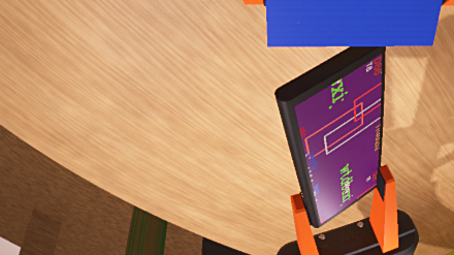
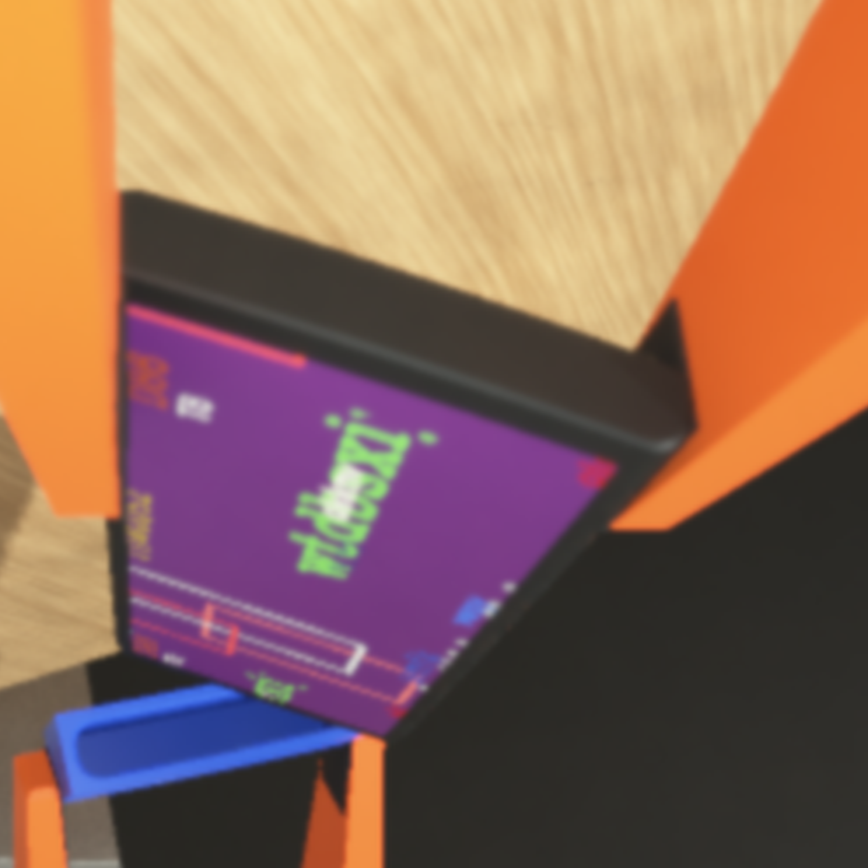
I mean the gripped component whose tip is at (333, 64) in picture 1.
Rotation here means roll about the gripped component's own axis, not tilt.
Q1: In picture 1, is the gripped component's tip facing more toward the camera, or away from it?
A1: toward

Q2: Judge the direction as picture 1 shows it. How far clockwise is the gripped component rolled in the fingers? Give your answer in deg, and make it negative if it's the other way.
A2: -18.6

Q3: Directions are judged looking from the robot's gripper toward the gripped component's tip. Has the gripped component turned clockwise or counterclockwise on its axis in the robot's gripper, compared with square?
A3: clockwise
